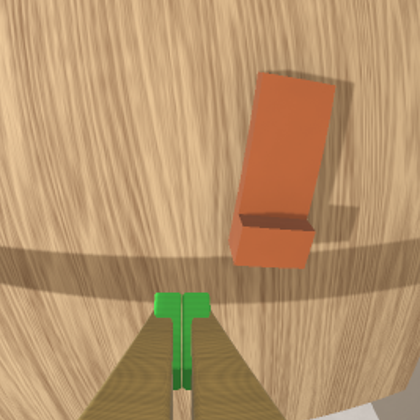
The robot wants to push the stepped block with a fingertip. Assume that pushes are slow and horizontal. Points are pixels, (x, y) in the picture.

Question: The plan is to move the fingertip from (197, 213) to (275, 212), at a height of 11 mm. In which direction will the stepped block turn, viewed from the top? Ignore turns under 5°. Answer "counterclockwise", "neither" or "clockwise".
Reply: counterclockwise
